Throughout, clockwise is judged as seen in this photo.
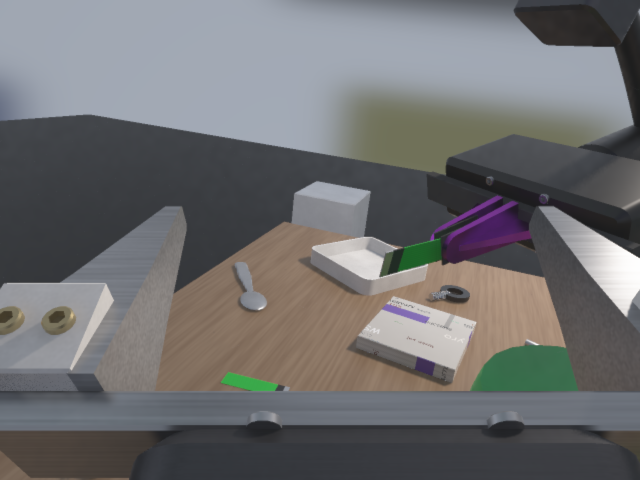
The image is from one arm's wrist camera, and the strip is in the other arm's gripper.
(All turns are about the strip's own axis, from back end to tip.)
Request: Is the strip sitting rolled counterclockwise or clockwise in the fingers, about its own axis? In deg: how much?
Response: 16 degrees clockwise
